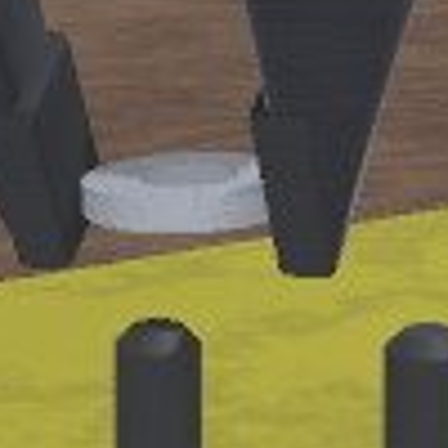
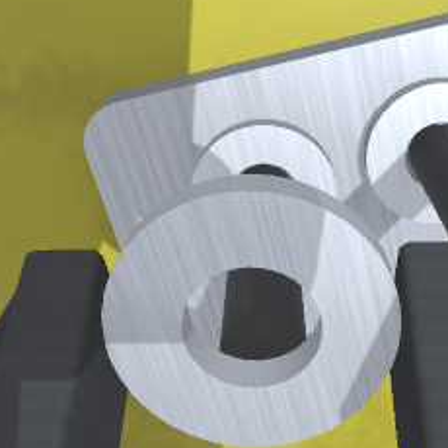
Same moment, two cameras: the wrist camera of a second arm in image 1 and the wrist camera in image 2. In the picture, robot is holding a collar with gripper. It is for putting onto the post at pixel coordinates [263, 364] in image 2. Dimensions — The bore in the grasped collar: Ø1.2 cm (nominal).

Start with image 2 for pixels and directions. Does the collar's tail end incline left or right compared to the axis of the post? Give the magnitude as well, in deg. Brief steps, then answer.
Leading end at (254, 305)
10 mm back along its center line: (248, 372)
If it were straight, that would be at (252, 372)
The difference has a component of 4.6 px left
At about 12.91 px/mm, that's 4.6 / 12.91 = 0.4 mm
Its tail end leans asin(0.4 / 10) = 2° that way, so its leading end points right
Final answer: 2 degrees left

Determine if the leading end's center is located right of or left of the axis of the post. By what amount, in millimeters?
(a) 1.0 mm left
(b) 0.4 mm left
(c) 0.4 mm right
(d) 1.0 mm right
a

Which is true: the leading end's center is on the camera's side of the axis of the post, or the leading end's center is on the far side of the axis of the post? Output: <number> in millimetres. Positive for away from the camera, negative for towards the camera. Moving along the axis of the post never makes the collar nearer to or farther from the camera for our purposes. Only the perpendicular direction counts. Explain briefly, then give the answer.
Image 2: leading end at (254, 305), post at (263, 364)
Image 1: leading end at (190, 208), post at (156, 325)
Let g be the gap along the axis, d the offset away from image 2's camera, and s the offset to the right in image 2
s ≈ -1.0 mm
In image 2 it looks -5.3 mm out along the axis: 0.59 g + 0.81 d + 0.01 s = -5.3
In image 1 it looks 13.8 mm out along the axis: 0.96 g - 0.26 d - 0.1 s = 13.8
Solving: g = 10.4 mm, d = -14.1 mm
Final answer: -14.1

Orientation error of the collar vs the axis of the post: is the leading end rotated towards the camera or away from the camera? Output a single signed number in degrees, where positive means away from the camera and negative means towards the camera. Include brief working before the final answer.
If it were straight, the collar would be seen about 31° from end-on
It's seen about 31° from end-on
Its tail end leans 31 - 31 = 0°
Final answer: 0
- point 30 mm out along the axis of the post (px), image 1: (153, 68)
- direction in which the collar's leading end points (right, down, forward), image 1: [0.04, 0.97, 0.25]
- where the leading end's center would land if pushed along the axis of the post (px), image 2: (256, 252)
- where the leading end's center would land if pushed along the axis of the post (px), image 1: (191, 293)

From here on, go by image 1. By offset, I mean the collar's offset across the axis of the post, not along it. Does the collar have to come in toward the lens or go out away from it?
in

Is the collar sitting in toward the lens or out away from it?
out
